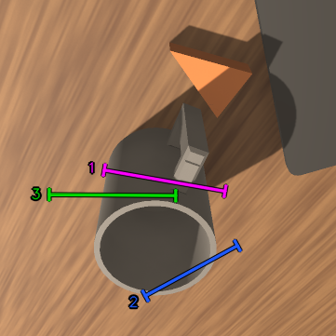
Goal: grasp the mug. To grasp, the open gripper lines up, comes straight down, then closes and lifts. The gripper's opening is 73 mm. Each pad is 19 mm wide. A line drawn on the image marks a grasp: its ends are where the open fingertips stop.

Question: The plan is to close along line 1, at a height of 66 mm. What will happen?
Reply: It's held firmly, and lifts cleanly.
